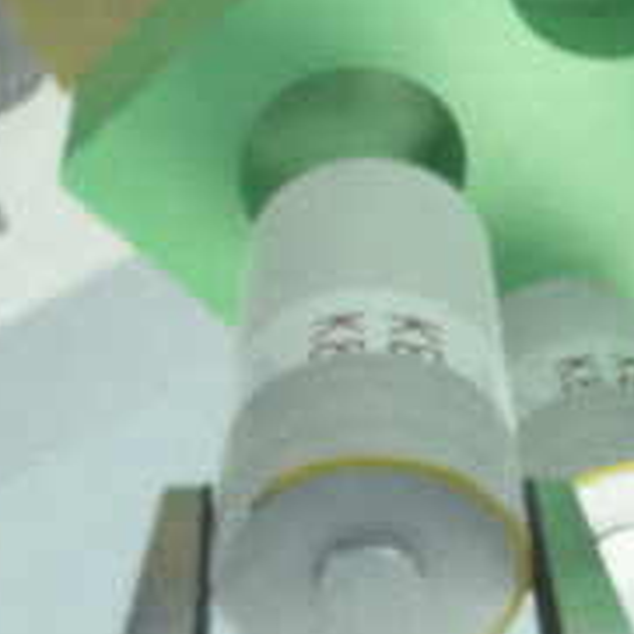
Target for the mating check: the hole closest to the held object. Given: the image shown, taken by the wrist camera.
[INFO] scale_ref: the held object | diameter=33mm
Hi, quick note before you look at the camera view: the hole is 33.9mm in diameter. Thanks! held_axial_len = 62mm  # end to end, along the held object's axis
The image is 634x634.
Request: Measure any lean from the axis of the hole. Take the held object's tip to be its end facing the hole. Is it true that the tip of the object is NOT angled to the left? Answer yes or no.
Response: yes
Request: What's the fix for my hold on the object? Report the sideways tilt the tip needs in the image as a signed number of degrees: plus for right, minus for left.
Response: -6°
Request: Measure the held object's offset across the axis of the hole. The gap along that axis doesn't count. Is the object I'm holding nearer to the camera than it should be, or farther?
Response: It's farther than it should be.
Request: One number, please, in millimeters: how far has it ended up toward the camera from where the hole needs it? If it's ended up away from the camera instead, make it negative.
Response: -4 mm
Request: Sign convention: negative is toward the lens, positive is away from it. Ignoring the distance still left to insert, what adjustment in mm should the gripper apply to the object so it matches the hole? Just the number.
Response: -4
